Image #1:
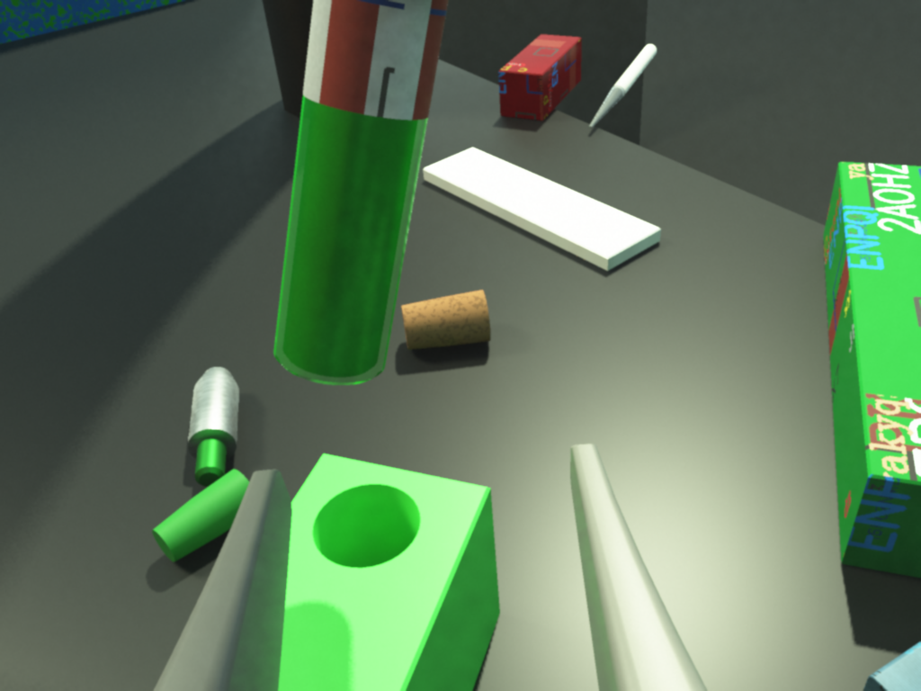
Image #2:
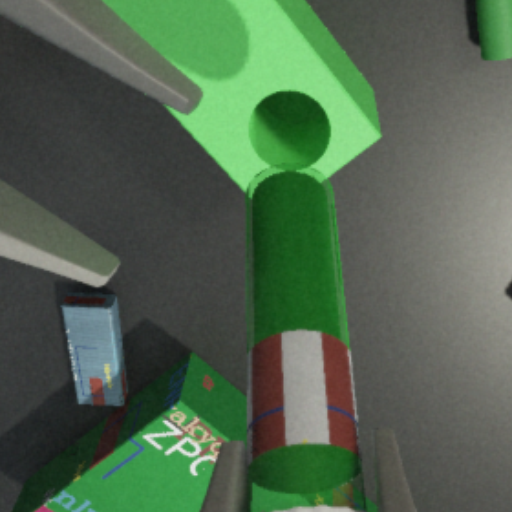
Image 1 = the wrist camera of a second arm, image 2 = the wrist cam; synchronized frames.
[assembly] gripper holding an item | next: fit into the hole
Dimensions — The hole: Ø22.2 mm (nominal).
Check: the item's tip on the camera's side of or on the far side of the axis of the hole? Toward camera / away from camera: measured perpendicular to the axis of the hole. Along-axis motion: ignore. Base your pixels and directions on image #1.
far side
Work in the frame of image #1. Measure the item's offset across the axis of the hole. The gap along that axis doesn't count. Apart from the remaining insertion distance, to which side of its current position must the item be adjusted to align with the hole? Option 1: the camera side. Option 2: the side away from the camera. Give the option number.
1
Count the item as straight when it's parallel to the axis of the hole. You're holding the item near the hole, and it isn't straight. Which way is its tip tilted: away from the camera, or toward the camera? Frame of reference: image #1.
toward
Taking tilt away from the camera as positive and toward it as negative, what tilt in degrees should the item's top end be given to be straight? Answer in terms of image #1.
-10°
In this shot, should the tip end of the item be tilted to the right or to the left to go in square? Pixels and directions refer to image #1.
It should be tilted to the right.
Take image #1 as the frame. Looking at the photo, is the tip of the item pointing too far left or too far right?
It's pointing too far left.
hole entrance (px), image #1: [366, 523]
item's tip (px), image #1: [329, 361]
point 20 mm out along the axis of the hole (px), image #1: [351, 453]
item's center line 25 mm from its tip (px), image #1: [348, 226]
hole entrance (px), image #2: [289, 131]
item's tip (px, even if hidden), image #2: [289, 194]
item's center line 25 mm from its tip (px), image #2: [294, 280]
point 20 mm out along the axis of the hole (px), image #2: [286, 159]
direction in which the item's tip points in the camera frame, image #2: [-0.08, -0.81, 0.58]
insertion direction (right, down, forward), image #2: [-0.02, -0.56, 0.83]
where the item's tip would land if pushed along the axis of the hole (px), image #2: [295, 131]
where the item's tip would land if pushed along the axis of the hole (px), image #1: [363, 518]
